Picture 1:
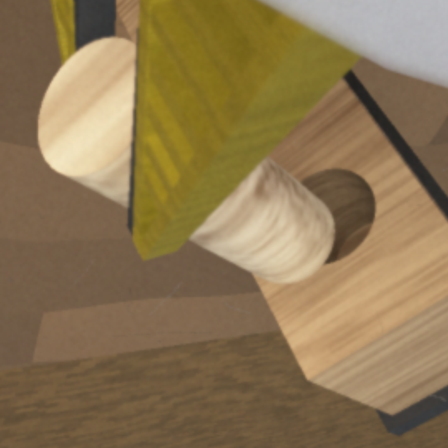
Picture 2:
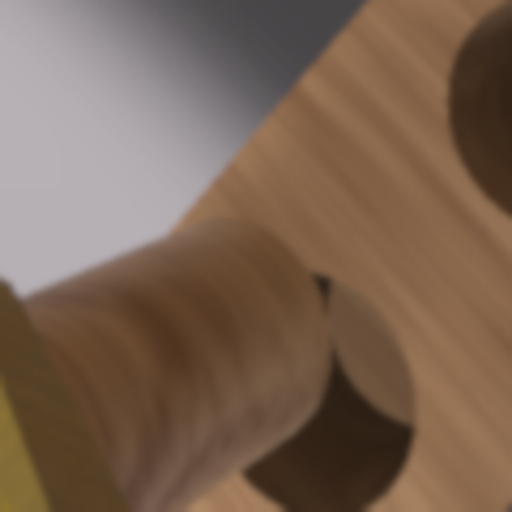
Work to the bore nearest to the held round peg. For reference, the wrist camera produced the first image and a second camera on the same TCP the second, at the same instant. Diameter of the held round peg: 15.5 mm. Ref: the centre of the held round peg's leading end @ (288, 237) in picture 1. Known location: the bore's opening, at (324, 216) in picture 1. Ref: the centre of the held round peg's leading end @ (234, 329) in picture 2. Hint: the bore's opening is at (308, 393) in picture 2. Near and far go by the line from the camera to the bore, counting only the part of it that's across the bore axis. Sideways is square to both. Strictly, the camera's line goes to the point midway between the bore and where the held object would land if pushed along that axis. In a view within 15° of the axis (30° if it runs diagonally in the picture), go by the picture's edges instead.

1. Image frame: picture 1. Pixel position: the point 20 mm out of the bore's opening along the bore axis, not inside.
(267, 166)

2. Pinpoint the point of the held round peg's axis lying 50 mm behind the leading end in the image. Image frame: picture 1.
(94, 108)

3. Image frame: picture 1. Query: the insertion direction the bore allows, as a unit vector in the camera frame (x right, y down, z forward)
[0.61, 0.26, 0.75]

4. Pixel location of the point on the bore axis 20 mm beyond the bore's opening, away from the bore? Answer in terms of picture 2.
(188, 470)

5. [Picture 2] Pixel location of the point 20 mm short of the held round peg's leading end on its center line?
(92, 409)

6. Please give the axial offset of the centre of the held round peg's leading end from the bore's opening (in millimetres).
1.9 mm

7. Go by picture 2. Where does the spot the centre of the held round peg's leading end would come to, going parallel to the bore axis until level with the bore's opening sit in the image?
(245, 324)

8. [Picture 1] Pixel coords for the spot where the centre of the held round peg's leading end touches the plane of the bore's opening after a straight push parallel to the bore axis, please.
(293, 241)

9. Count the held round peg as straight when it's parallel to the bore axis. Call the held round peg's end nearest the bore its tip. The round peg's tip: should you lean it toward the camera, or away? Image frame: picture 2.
away

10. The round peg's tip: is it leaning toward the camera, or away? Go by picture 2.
toward

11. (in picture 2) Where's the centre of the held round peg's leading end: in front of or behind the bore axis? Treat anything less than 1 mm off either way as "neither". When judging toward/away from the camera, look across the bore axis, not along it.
Behind

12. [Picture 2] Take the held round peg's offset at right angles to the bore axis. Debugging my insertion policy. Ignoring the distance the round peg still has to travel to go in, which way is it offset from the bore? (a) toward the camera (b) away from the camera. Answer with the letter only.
b

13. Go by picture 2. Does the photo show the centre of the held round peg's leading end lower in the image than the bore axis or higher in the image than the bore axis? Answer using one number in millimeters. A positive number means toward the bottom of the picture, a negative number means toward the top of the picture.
-6.0

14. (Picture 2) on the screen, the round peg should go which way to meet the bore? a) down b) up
a

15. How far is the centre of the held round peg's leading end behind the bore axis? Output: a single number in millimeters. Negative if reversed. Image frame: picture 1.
+1.4
